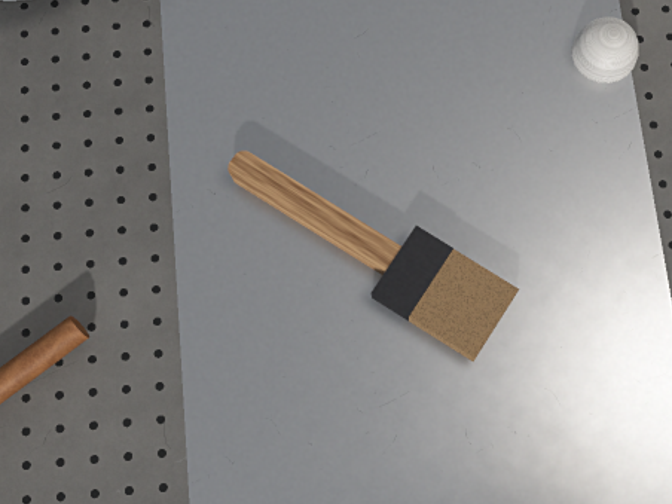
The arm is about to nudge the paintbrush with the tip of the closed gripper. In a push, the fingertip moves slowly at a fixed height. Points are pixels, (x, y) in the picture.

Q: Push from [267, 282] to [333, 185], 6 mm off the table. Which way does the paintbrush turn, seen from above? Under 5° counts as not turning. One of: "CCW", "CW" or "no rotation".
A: CW
